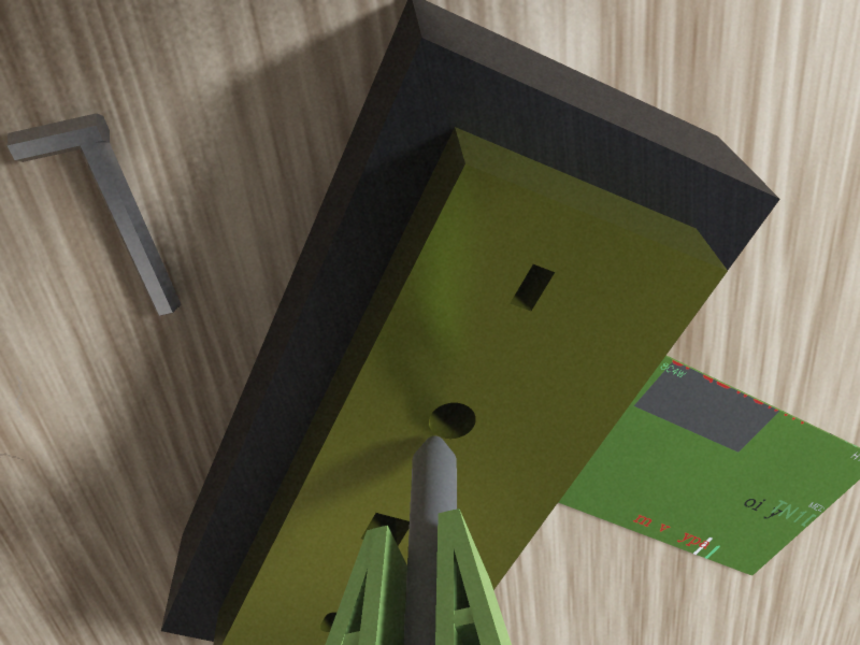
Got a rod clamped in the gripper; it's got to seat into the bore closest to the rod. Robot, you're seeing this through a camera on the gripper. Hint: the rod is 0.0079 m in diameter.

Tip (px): (434, 442)
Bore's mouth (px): (452, 421)
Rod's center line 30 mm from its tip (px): (432, 578)
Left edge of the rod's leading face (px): (426, 443)
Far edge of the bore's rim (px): (454, 438)
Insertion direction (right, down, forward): [-0.08, -0.55, 0.83]
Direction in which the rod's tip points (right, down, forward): [0.02, -0.58, 0.81]
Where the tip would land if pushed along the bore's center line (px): (433, 434)
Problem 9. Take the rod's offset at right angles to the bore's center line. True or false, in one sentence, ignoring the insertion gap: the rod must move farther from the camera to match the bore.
False, it must not move farther from the camera.
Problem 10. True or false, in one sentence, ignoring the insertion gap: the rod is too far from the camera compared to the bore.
True, it is too far from the camera.
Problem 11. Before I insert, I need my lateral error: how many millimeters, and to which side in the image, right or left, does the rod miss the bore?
4 mm, left
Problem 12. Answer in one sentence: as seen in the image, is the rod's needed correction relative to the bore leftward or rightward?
Its needed correction is rightward.
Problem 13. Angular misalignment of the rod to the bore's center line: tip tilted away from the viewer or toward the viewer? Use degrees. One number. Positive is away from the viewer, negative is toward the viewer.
-1
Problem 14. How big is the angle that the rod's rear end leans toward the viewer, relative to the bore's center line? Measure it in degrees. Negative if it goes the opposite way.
-1
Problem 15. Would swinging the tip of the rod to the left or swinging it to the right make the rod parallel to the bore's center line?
Left
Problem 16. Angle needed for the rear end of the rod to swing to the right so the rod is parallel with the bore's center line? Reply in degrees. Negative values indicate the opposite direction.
6
